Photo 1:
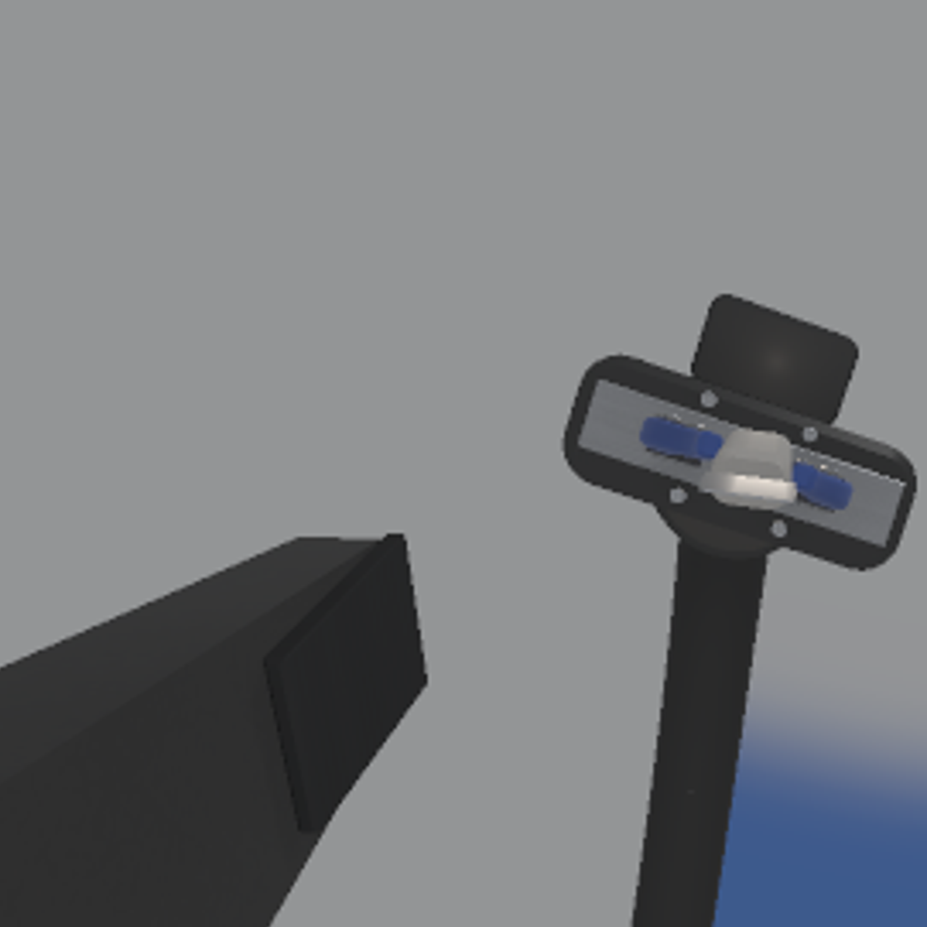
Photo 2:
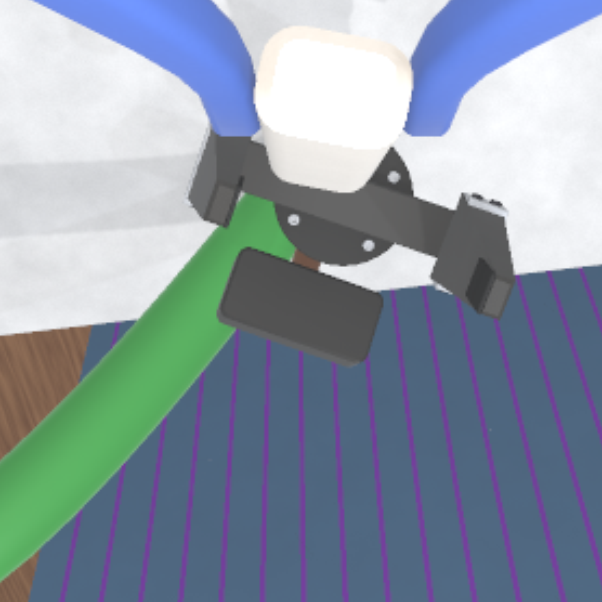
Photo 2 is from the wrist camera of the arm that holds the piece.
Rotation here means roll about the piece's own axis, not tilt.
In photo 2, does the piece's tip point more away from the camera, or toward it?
Away

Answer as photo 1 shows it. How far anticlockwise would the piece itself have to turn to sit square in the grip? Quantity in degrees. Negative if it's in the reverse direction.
-10.9
